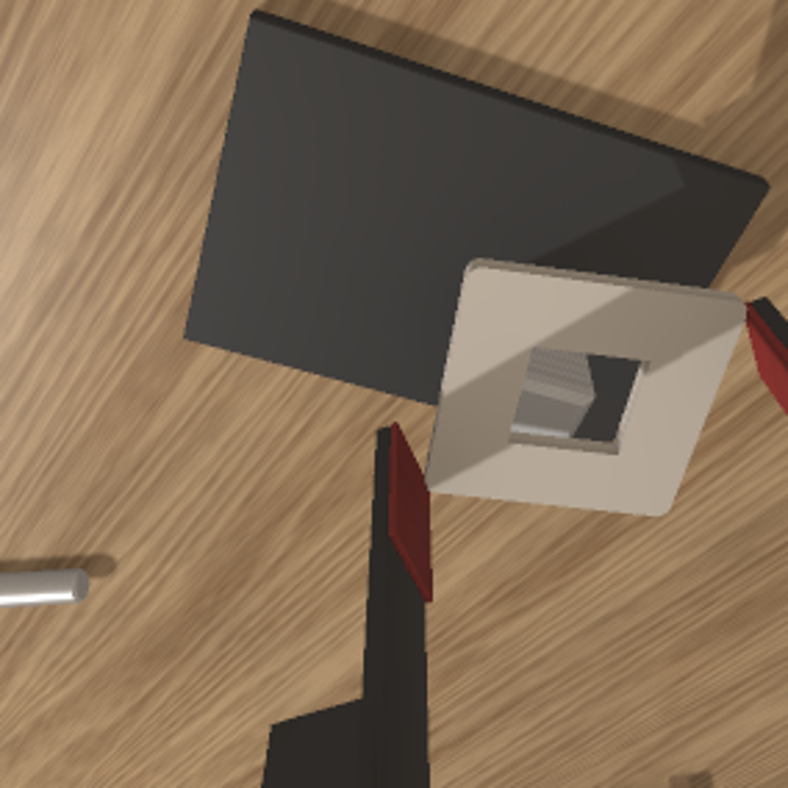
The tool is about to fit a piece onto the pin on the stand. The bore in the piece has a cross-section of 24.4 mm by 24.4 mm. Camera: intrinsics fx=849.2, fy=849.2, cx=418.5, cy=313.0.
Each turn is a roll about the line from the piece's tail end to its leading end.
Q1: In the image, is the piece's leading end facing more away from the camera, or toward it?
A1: away

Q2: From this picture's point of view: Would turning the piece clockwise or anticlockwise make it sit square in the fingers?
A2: anticlockwise

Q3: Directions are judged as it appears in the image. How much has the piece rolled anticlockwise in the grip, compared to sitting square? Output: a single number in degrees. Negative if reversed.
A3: -31
